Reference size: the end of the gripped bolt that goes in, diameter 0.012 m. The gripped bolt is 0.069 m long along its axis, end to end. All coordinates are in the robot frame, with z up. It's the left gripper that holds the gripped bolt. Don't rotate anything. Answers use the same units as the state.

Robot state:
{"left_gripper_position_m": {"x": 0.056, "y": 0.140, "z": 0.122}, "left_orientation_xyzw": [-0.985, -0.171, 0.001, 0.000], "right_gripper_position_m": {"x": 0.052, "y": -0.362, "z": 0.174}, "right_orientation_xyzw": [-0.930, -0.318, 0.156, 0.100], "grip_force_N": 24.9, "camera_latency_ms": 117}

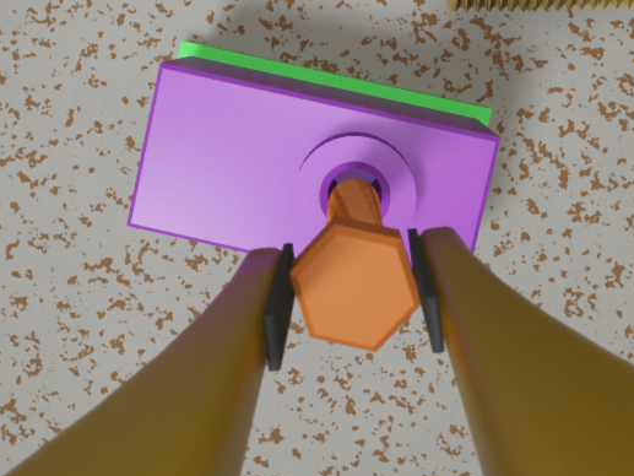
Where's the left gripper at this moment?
{"x": 0.056, "y": 0.140, "z": 0.122}

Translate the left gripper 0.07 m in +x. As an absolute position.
{"x": 0.126, "y": 0.140, "z": 0.122}
